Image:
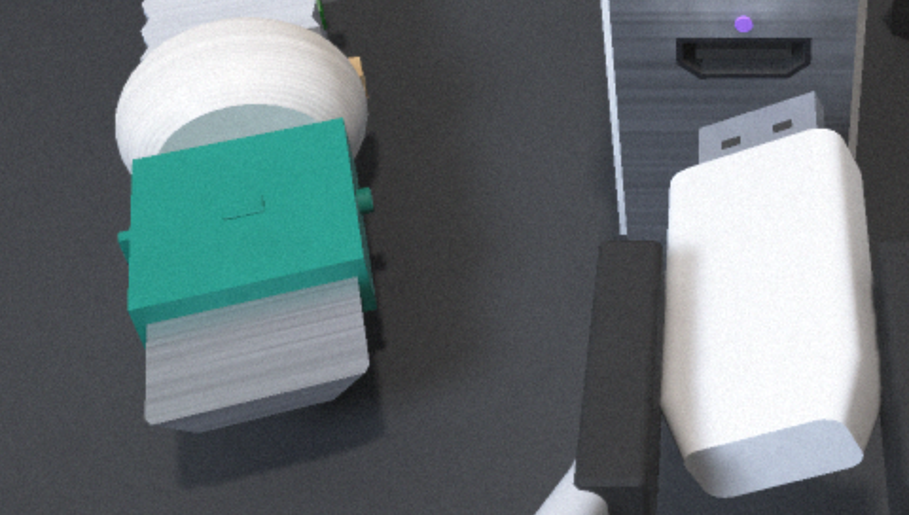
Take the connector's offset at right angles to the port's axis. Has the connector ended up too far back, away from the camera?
Yes
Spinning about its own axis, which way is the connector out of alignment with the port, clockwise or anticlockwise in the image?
It's out anticlockwise.
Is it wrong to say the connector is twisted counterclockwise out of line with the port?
No
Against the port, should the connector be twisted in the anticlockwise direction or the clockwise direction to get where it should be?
clockwise
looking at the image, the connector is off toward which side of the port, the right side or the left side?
the right side
